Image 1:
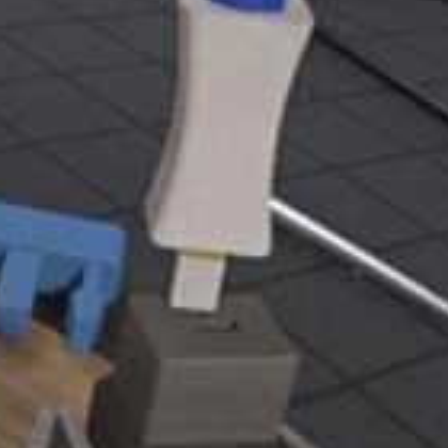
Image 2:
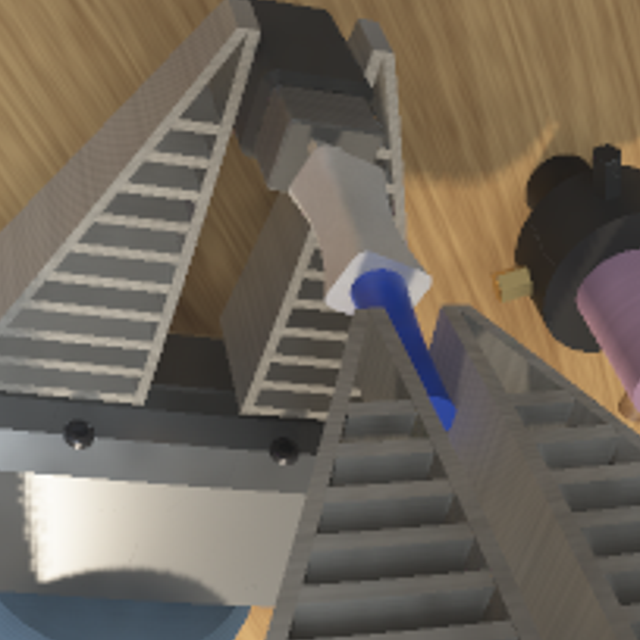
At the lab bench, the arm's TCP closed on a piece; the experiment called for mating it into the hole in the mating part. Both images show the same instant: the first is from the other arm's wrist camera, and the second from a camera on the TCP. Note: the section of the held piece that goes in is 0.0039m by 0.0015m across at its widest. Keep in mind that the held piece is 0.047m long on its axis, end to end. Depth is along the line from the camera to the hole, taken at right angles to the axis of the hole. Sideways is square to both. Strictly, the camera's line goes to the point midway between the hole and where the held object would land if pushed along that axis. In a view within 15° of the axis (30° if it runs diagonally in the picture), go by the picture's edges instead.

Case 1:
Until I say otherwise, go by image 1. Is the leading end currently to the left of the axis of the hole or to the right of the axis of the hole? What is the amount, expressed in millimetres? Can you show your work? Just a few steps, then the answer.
Leading end at (191, 303), hole at (213, 324)
Gap along the axis ≈ 0.6 mm
Pushed straight in, it lands at (190, 309)
Its miss has a component of 26.2 px to the left
Scale that way ≈ 11.52 px/mm
Offset = 26.2 / 11.52 = 2.3 mm
Final answer: left, 2.3 mm

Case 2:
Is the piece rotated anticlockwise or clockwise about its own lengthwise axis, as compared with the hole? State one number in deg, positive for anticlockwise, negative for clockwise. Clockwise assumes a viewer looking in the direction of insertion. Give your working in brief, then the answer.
Across its leading end, its midline runs from (170, 301) to (213, 306)
Matched to the hole, that would run from (171, 304) to (212, 303)
So it's rolled about 14° clockwise
Final answer: -14

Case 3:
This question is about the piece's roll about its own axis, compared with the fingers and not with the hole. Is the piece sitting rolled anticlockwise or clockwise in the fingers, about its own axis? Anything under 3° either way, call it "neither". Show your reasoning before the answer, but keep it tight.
Across its leading end, its midline runs from (170, 301) to (213, 306)
Square in the fingers, that would run from (172, 306) to (210, 301)
So it's rolled about 24° clockwise
Final answer: clockwise

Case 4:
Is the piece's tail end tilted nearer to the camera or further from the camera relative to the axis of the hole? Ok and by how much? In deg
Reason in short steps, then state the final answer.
If it were straight, the piece would be seen about 61° from end-on
It's seen about 59° from end-on
Its tail end leans 61 - 59 = 2° nearer to the camera, so its leading end points further from the camera
Final answer: nearer, 2°

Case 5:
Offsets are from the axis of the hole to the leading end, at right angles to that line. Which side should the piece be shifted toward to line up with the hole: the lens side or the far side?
the lens side

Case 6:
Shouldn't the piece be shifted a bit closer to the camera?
Yes

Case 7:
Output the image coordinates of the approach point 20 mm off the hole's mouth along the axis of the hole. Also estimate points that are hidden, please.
(260, 106)

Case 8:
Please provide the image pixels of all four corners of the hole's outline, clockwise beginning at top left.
(186, 318), (233, 317), (241, 330), (194, 331)

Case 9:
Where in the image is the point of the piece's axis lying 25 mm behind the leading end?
(240, 28)

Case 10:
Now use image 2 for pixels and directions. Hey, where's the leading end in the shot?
(323, 147)

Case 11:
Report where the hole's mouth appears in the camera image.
(326, 162)

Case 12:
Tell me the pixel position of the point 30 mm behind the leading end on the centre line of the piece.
(384, 306)

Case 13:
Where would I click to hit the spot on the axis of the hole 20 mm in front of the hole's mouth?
(369, 262)

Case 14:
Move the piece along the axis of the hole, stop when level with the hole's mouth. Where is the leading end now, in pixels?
(322, 145)
